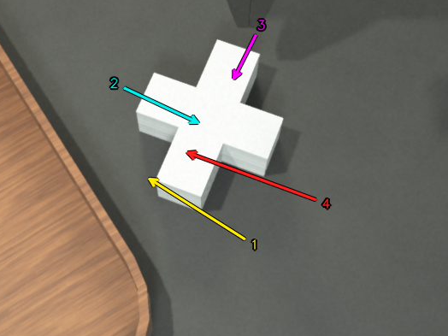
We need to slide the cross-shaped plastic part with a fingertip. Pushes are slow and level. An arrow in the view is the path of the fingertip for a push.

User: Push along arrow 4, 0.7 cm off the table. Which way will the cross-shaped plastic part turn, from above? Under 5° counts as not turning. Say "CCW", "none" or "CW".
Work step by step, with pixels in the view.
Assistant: The push goes from [315, 199] to [188, 152].
In the view, it goes mostly left.
The center of mass is at [209, 124].
The push's line passes below the center of mass.
Pushing left, below the center of mass, turns it clockwise.
Answer: CW
